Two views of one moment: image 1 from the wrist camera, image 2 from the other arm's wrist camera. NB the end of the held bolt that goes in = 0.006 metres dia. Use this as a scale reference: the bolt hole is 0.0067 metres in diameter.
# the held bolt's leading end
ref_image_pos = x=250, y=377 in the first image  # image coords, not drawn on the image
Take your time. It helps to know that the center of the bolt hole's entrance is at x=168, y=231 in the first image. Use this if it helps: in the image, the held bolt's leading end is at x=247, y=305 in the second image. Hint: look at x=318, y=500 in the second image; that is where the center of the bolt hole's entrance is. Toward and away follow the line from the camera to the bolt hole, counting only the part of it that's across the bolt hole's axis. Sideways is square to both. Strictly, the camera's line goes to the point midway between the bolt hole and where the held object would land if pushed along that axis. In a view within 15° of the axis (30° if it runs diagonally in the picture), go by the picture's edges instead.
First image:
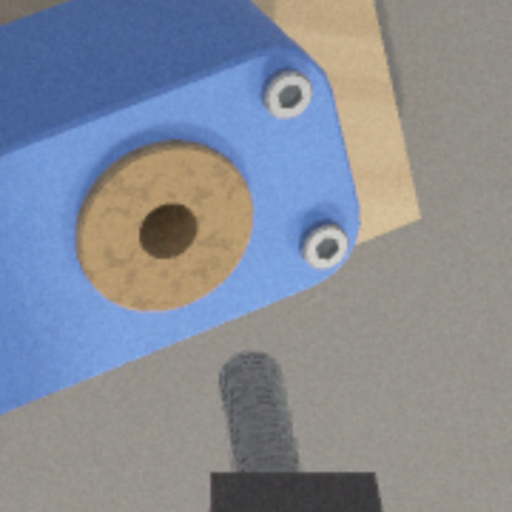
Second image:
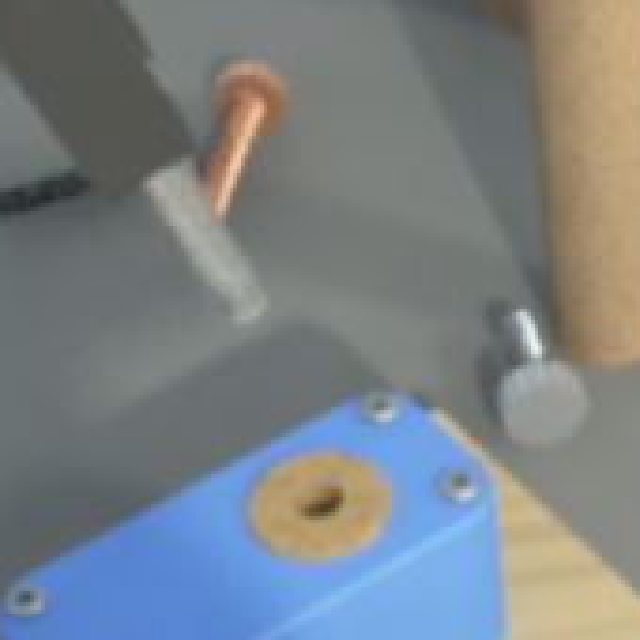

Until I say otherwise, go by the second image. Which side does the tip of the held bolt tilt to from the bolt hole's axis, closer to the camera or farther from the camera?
Farther
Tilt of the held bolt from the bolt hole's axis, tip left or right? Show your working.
Tip at x=247, y=305
20 mm back along its center line: x=177, y=192
If it were straight, that would be at x=219, y=175
The difference has a component of 44.8 px left
At about 8.58 px/mm, that's 44.8 / 8.58 = 5.2 mm
Its rear end leans asin(5.2 / 20) = 15° that way, so its tip points right
Answer: Right
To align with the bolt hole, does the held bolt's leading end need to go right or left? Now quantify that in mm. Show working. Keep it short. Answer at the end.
Tip at x=247, y=305, bolt hole at x=318, y=500
Gap along the axis ≈ 34.1 mm
Pushed straight in, it lands at x=287, y=494
Its miss has a component of 29.7 px left
Scale that way ≈ 7.3 px/mm
Offset = 29.7 / 7.3 = 4.1 mm
Answer: Right, 4.1 mm
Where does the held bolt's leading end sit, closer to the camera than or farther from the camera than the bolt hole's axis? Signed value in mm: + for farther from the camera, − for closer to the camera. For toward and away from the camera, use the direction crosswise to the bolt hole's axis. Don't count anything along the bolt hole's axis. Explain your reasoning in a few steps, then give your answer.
The second image: tip at x=247, y=305, bolt hole at x=318, y=500
The first image: tip at x=250, y=377, bolt hole at x=168, y=231
Let g be the gap along the axis, d the offset away from the second image's camera, and s the offset to the right in the second image
s ≈ -4.1 mm
In the second image it looks 25.4 mm out along the axis: 0.7 g + 0.71 d + 0.01 s = 25.4
In the first image it looks 14.9 mm out along the axis: 0.55 g - 0.63 d + 0.55 s = 14.9
Solving: g = 33.9 mm, d = 2.4 mm
Answer: 2.4
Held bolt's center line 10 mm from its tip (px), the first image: x=261, y=440
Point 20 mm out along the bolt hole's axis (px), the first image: x=233, y=322
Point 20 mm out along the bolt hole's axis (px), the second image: x=297, y=393
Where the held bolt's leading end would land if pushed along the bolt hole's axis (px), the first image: x=136, y=212
